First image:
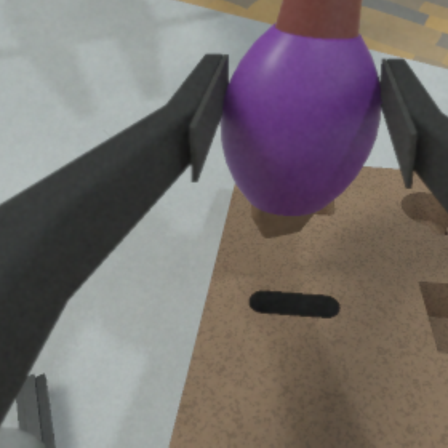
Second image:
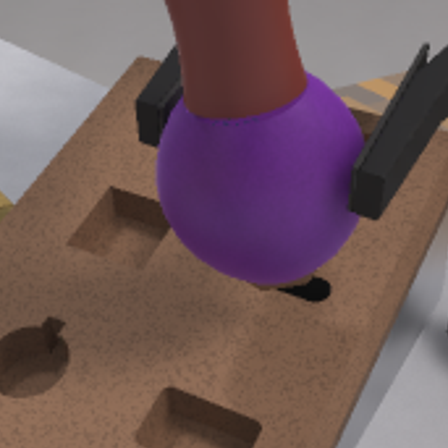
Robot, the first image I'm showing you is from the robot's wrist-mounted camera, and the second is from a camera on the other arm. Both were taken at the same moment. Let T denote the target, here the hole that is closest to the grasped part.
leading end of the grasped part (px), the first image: (281, 232)
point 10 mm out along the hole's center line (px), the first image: (297, 268)
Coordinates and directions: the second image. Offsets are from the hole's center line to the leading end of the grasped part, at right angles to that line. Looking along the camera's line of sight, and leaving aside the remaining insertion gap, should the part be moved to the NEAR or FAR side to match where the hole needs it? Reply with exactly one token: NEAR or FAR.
FAR
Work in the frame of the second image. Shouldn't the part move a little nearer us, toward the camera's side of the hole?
No
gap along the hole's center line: 12.1 mm
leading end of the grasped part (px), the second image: (283, 283)
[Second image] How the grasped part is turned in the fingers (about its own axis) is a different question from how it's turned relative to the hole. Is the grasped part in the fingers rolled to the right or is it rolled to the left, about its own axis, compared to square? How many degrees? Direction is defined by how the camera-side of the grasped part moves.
31° right
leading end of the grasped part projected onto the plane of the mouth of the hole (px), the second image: (285, 317)
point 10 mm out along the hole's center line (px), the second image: (283, 250)
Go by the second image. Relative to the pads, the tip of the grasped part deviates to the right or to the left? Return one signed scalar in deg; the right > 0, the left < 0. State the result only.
+8
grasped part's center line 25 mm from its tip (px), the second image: (267, 201)
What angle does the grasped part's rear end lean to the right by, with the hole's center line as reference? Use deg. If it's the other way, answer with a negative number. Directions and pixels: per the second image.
-5
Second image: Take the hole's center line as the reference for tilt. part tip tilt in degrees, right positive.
5
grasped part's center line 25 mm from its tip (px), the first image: (298, 141)
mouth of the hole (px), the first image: (294, 303)
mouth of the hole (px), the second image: (284, 279)
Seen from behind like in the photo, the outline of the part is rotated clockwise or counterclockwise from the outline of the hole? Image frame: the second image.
counterclockwise
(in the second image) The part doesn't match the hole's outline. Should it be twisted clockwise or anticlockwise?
clockwise
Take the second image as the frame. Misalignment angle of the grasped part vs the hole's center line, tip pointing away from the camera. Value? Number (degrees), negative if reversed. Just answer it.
-1
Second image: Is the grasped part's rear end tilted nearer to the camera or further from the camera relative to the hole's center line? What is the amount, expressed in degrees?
1° further
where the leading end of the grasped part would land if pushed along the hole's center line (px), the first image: (278, 273)
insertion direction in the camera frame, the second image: [0.13, 0.68, 0.73]
